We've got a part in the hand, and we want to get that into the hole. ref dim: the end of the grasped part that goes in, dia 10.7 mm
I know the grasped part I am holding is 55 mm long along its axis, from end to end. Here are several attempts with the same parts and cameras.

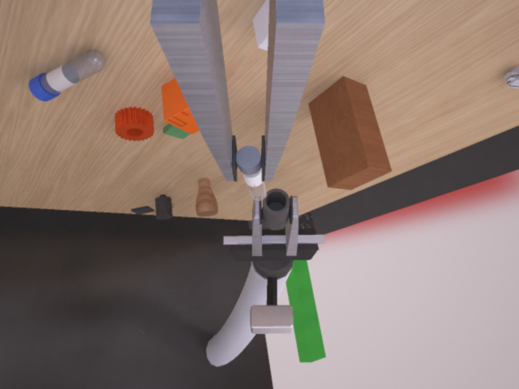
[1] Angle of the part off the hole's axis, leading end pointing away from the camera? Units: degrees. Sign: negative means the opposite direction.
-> 0
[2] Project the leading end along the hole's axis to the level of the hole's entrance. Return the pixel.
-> (259, 201)

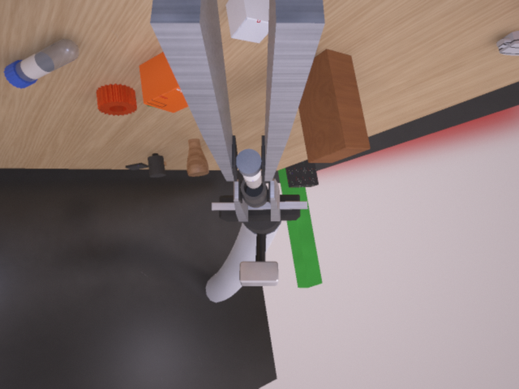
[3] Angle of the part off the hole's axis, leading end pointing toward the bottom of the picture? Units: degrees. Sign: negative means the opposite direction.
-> 0
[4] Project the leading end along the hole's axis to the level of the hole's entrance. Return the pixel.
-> (255, 187)
